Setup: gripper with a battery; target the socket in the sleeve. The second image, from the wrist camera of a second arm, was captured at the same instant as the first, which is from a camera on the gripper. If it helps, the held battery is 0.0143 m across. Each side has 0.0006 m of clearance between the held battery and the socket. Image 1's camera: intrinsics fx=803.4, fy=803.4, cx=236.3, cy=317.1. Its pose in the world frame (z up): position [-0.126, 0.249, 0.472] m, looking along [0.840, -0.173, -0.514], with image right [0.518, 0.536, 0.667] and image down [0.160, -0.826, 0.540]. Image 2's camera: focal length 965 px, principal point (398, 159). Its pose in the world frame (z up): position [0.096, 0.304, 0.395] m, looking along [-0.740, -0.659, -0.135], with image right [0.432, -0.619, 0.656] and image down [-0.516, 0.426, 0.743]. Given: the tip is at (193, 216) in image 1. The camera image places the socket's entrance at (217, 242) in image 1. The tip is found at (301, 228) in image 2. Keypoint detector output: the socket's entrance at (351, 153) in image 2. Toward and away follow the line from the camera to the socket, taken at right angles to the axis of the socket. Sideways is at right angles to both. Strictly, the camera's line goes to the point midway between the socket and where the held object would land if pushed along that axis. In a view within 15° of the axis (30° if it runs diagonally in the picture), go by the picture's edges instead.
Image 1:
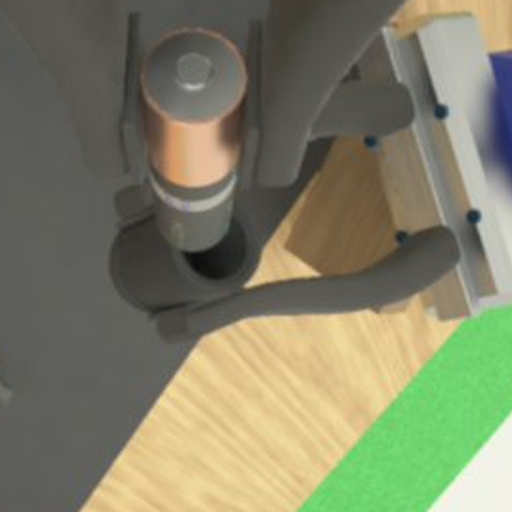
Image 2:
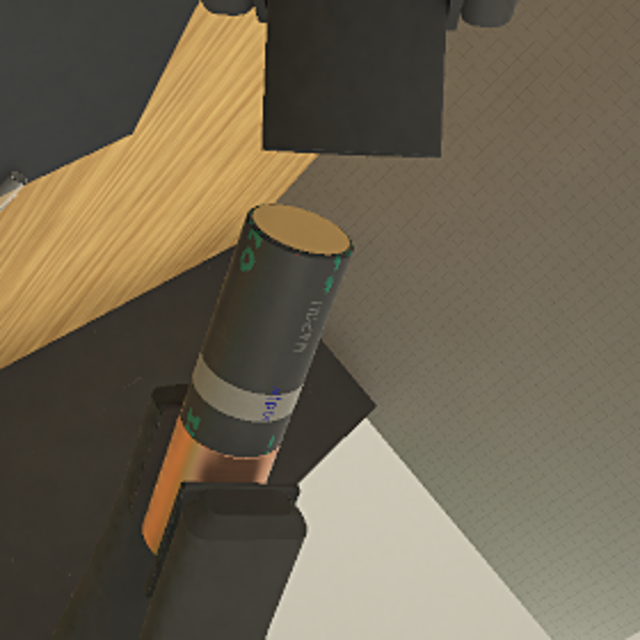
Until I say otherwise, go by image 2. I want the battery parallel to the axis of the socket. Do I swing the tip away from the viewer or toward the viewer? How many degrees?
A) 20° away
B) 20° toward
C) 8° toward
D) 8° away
A
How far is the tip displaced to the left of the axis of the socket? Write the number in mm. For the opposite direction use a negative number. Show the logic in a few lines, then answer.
Tip at (301, 228), socket at (351, 153)
Gap along the axis ≈ 9.6 mm
Pushed straight in, it lands at (304, 153)
Its miss has a component of 46.6 px to the left
Scale that way ≈ 8.16 px/mm
Offset = 46.6 / 8.16 = 5.7 mm
=> +5.7
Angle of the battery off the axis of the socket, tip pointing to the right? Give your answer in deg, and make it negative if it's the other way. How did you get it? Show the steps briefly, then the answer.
Tip at (301, 228)
30 mm back along its center line: (233, 421)
If it were straight, that would be at (291, 466)
The difference has a component of 64.6 px to the left
At about 7.68 px/mm, that's 64.6 / 7.68 = 8.4 mm
Its tail end leans asin(8.4 / 30) = 16° that way, so its tip points to the right
=> +16
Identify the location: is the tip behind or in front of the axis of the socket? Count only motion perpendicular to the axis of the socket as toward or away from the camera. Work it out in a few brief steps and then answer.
Image 2: tip at (301, 228), socket at (351, 153)
Image 1: tip at (193, 216), socket at (217, 242)
Let g be the gap along the axis, d the offset away from image 2's camera, and s the offset to the right in image 2
s ≈ -5.7 mm
In image 2 it looks 9.8 mm out along the axis: 1.0 g + 0.02 d = 9.8
In image 1 it looks -2.7 mm out along the axis: 0.47 g - 0.88 d - 0.06 s = -2.7
Solving: g = 9.6 mm, d = 8.6 mm
=> Behind
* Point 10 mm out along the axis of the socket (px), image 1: (239, 234)
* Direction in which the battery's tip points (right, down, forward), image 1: [-0.05, 0.25, 0.97]
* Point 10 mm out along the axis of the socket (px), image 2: (348, 237)
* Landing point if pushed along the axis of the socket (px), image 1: (173, 225)
